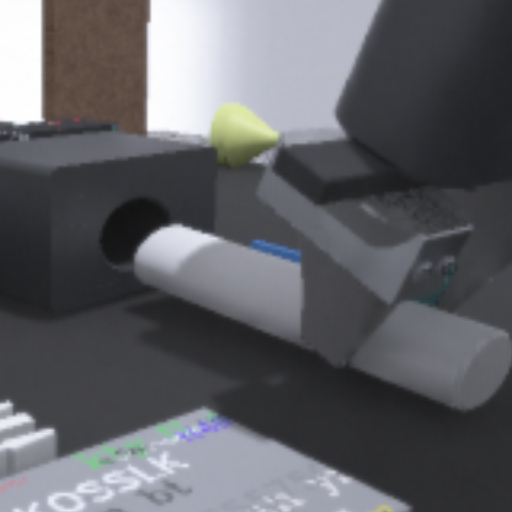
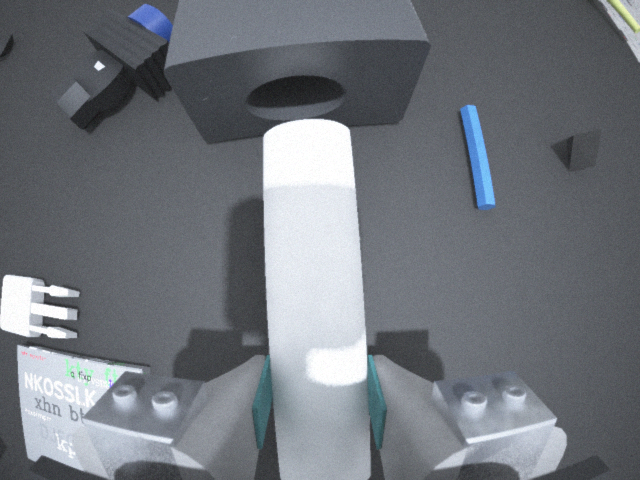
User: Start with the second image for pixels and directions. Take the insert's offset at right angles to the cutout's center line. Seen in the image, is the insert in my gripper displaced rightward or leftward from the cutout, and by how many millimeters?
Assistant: Rightward, 2.1 mm
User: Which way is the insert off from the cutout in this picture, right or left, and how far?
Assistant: Right, 2.1 mm
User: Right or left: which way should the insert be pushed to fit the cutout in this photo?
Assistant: It should be pushed to the left.
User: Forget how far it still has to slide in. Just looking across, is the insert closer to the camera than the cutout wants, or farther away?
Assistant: farther away
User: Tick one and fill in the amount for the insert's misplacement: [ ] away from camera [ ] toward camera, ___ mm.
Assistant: Away from camera, 5.3 mm
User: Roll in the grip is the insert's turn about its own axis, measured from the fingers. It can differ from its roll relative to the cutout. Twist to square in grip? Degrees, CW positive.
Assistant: +4°
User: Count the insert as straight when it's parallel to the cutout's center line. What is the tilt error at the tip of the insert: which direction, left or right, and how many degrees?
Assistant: Right, 3°
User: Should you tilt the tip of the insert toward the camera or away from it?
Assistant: away
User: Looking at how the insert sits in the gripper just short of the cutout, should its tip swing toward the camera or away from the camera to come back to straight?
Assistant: Its tip should swing 3° away from the camera.
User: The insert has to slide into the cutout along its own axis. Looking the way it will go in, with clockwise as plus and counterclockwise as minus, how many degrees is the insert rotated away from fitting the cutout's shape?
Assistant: -4°
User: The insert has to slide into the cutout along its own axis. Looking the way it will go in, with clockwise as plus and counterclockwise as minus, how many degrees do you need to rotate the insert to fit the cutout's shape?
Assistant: +4°
